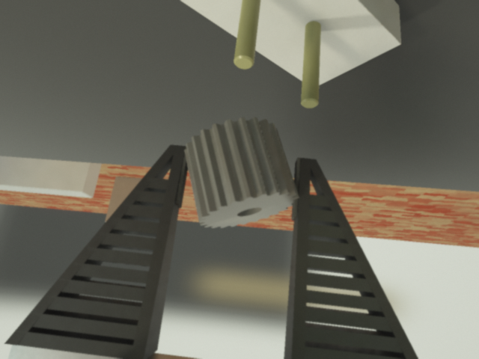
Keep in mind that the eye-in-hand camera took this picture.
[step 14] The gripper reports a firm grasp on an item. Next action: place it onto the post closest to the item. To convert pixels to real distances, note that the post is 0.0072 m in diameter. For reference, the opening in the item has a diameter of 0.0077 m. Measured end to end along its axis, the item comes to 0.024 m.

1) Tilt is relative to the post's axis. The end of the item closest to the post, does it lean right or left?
It leans left.
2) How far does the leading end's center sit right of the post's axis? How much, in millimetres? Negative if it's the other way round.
-0.7
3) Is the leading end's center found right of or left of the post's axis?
Left
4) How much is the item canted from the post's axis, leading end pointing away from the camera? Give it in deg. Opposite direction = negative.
4
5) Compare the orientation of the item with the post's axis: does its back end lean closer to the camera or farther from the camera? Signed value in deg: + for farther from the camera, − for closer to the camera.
-4
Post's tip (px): [243, 63]
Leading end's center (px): [231, 143]
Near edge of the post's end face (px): [244, 58]
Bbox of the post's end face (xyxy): [235, 58, 252, 69]
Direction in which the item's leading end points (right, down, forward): [-0.24, -0.91, 0.34]
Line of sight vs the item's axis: 64°
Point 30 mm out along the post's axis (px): [234, 140]
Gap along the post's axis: 31.5 mm
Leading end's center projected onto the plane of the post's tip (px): [241, 63]
